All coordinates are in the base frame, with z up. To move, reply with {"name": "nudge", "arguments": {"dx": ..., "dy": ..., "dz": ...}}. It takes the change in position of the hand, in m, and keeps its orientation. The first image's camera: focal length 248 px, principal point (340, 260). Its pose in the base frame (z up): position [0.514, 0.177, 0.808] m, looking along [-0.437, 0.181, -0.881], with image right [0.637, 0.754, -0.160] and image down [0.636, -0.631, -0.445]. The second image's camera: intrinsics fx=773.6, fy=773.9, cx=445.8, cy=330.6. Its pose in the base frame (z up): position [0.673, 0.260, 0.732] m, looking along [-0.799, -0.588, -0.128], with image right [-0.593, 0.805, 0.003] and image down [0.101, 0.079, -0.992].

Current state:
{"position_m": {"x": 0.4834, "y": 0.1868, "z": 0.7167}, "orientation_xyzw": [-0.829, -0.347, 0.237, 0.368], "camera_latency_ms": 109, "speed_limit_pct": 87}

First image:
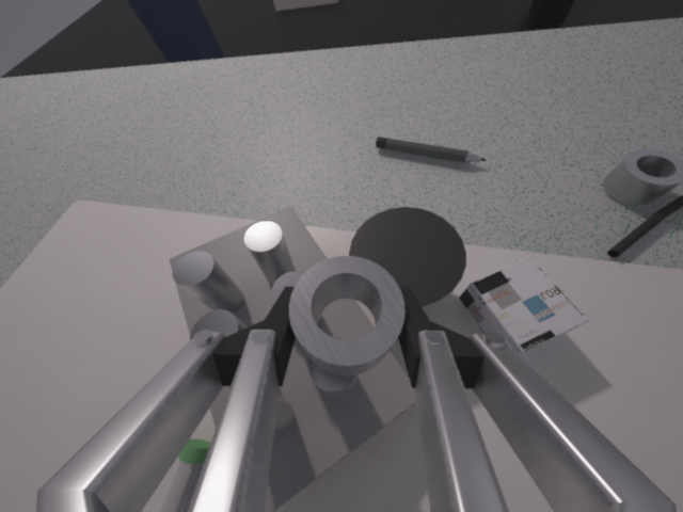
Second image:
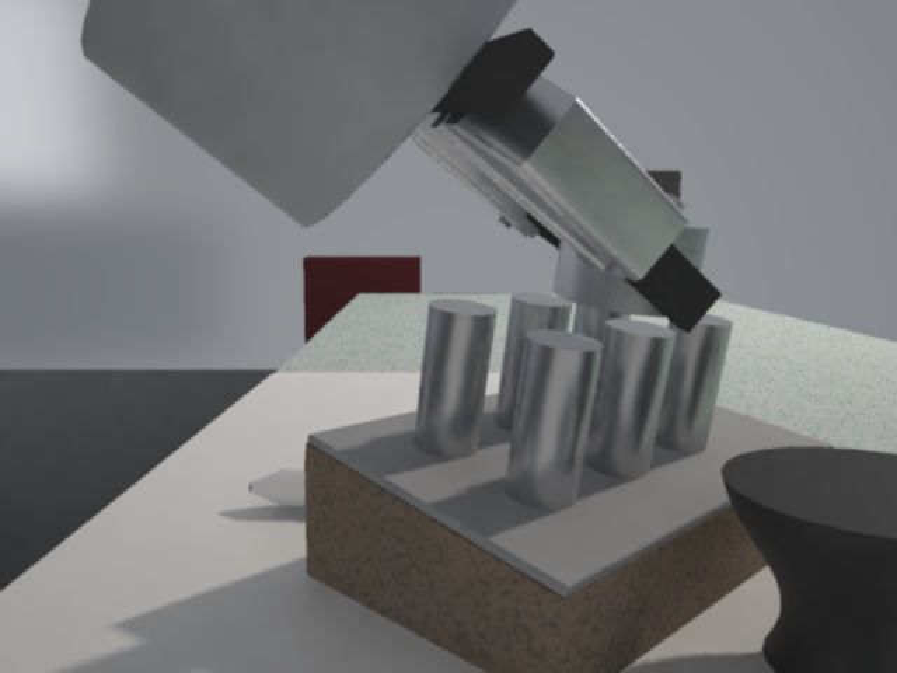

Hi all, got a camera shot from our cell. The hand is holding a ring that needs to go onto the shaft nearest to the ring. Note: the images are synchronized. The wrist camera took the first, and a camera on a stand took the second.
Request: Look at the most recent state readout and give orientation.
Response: [-0.829, -0.347, 0.237, 0.368]

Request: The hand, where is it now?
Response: {"x": 0.4834, "y": 0.1868, "z": 0.7167}

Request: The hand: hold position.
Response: {"name": "nudge", "arguments": {"dx": 0.0000, "dy": 0.0000, "dz": 0.0000}}
